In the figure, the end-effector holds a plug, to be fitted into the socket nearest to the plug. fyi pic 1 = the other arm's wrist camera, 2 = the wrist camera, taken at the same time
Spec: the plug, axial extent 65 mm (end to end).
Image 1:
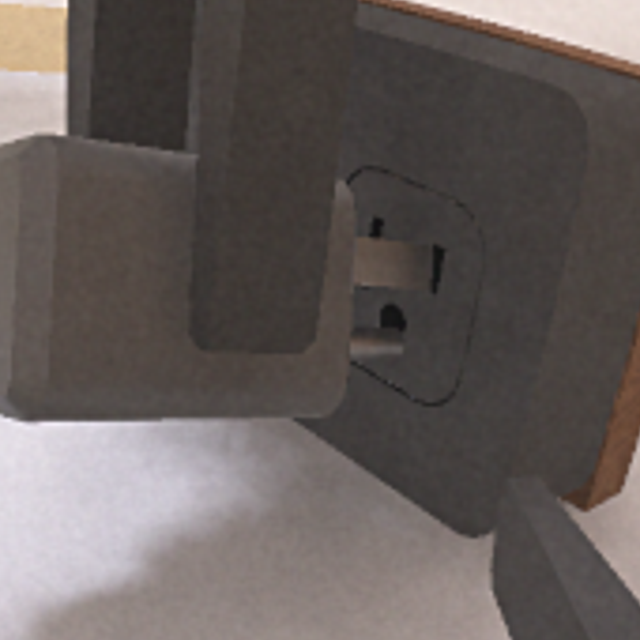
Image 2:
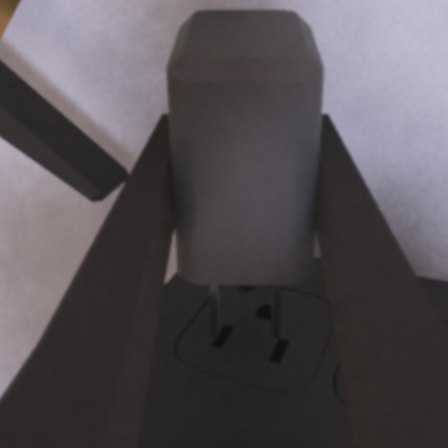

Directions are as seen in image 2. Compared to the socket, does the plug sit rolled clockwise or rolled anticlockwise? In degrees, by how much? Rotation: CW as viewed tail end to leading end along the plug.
21° anticlockwise
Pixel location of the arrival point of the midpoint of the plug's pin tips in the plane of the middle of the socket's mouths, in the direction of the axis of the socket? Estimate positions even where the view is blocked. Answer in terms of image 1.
x=414, y=299
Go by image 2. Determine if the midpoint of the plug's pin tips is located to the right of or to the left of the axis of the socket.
left
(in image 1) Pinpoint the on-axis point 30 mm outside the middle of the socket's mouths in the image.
x=242, y=321
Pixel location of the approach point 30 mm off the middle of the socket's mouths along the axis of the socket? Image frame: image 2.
x=257, y=197
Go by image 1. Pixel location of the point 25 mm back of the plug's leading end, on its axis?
x=262, y=294
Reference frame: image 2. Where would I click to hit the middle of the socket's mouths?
x=258, y=328
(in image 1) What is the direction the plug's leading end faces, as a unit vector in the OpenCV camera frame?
[0.81, 0.03, 0.58]
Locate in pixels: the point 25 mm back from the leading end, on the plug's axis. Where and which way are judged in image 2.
x=245, y=212
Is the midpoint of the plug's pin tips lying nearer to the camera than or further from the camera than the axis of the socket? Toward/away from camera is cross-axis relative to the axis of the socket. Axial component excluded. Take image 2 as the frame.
further
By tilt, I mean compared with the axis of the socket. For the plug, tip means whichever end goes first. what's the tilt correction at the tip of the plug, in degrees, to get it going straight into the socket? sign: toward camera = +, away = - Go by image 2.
+12°
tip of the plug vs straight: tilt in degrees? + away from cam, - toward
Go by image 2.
+12°
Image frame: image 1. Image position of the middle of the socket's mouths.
x=398, y=285
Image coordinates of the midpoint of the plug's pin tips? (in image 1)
x=397, y=303
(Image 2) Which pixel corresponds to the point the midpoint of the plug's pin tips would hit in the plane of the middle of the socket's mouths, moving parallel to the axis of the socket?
x=245, y=322
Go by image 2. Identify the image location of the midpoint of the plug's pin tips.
x=245, y=306
